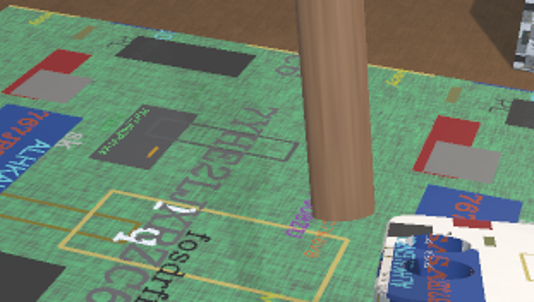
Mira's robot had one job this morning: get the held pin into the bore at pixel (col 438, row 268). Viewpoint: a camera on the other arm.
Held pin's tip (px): (343, 212)
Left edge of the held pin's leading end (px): (312, 214)
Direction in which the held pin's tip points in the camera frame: [0.08, 0.93, 0.37]
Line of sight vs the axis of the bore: 74 deg
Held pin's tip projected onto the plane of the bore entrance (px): (342, 232)
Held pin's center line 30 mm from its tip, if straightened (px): (357, 21)
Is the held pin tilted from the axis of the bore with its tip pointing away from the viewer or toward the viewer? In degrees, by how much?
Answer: Away, 2 deg
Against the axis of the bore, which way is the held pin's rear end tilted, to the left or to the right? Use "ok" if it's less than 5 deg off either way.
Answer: Left
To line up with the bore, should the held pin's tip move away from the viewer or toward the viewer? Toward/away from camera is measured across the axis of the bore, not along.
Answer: Toward
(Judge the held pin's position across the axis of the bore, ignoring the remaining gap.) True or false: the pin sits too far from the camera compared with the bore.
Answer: True
